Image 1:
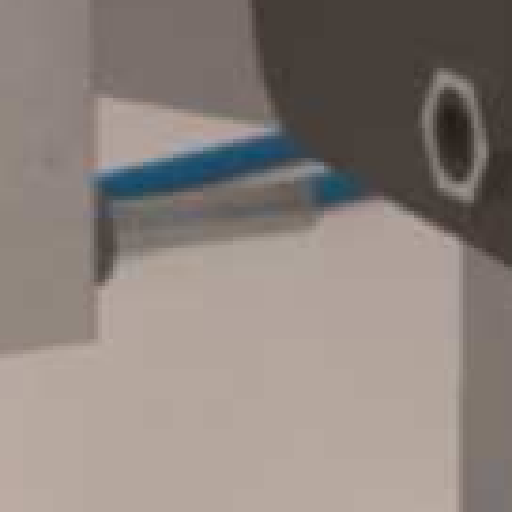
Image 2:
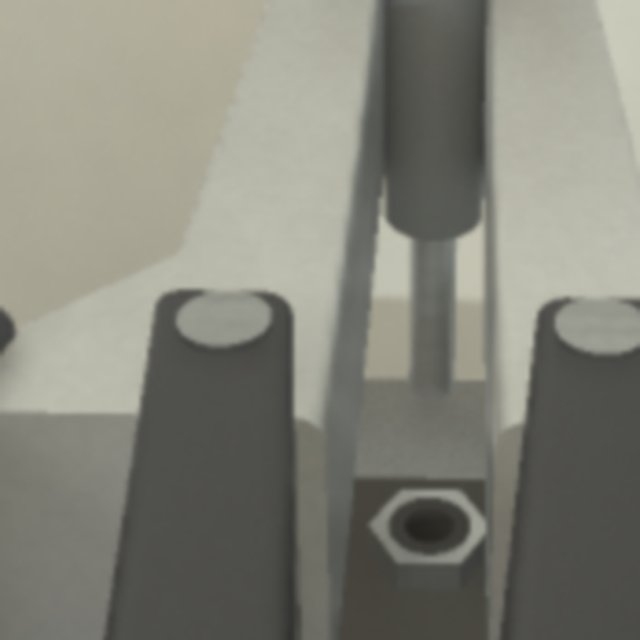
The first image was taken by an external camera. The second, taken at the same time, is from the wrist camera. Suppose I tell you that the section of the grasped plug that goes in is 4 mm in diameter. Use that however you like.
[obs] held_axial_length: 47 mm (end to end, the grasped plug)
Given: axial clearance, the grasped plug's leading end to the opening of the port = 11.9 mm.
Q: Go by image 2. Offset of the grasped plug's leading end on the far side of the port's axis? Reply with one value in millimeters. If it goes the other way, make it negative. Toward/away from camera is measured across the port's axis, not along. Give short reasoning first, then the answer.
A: Image 2: tip at [431, 389], port at [429, 525]
Image 1: tip at [313, 204], port at [454, 135]
Let g be the gap along the axis, d the offset away from image 2's camera, and s the offset to the right in image 2
s ≈ 0.1 mm
In image 2 it looks 11.5 mm out along the axis: 0.75 g + 0.67 d = 11.5
In image 1 it looks 3.8 mm across the axis (down is positive): 0.96 d - 0.27 s = 3.8
Solving: g = 11.8 mm, d = 4.0 mm
Answer: 4.0
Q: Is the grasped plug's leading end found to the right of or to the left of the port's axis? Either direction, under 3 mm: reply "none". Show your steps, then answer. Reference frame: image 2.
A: Tip at [431, 389], port at [429, 525]
Gap along the axis ≈ 11.9 mm
Pushed straight in, it lands at [430, 495]
Its miss has a component of 0.9 px to the right
Scale that way ≈ 11.15 px/mm
Offset = 0.9 / 11.15 = 0.1 mm
Answer: none
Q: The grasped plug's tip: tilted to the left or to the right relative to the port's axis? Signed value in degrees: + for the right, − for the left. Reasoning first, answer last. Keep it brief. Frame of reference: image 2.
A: Tip at [431, 389]
30 mm back along its center line: [434, 88]
If it were straight, that would be at [434, 88]
The difference has a component of 0.0 px to the right
At about 12.42 px/mm, that's 0.0 / 12.42 = 0.0 mm
Its rear end leans asin(0.0 / 30) = 0° that way
Answer: 0
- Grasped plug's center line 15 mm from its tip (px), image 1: [130, 227]
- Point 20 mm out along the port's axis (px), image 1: [214, 164]
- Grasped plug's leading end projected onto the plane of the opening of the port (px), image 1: [453, 186]
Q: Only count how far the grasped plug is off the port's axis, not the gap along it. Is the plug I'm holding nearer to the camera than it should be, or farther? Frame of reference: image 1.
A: It's farther than it should be.
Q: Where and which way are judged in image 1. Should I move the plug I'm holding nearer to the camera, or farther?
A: I should move it nearer.
